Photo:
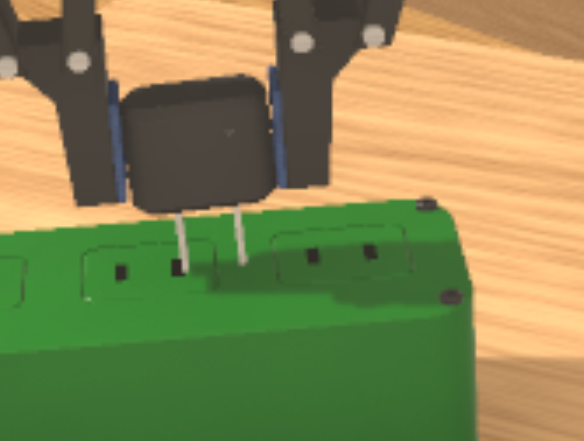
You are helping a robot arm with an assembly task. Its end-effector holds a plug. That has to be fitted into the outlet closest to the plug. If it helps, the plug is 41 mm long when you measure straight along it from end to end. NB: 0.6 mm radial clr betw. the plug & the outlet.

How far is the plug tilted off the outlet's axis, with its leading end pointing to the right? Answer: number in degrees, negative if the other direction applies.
+2
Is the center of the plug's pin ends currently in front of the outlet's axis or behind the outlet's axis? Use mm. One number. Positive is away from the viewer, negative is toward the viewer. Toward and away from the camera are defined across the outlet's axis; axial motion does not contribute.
-2
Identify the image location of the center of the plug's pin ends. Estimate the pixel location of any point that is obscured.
(214, 262)
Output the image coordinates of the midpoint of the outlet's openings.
(149, 270)
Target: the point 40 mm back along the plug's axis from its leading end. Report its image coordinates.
(192, 96)
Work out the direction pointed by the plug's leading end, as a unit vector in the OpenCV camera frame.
[0.12, 0.92, 0.36]
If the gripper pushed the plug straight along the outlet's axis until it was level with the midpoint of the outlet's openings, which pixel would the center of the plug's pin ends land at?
(214, 267)
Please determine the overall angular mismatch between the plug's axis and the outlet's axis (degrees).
3°
